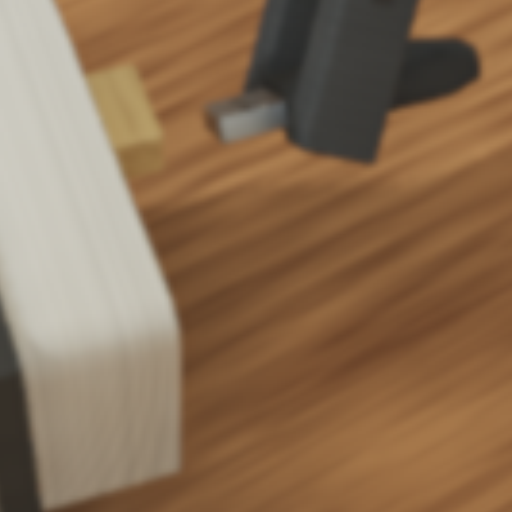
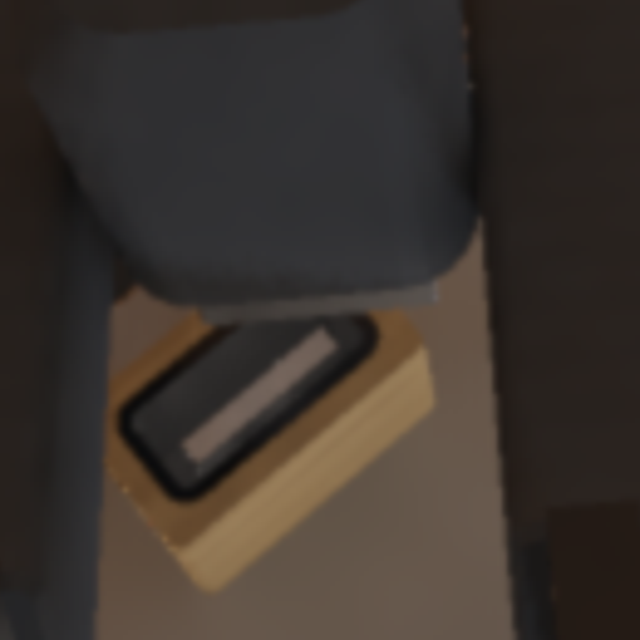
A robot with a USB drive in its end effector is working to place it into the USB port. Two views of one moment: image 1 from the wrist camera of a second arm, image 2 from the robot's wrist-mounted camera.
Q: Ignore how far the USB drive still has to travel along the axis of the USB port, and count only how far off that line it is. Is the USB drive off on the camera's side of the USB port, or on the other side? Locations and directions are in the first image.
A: the camera's side
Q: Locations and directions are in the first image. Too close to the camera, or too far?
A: Too close.
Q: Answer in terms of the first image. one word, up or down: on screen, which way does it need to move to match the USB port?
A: up
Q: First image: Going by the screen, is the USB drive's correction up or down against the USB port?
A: The correction is up on the screen.
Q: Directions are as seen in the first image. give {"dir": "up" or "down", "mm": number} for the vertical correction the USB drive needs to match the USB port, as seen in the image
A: {"dir": "up", "mm": 4}
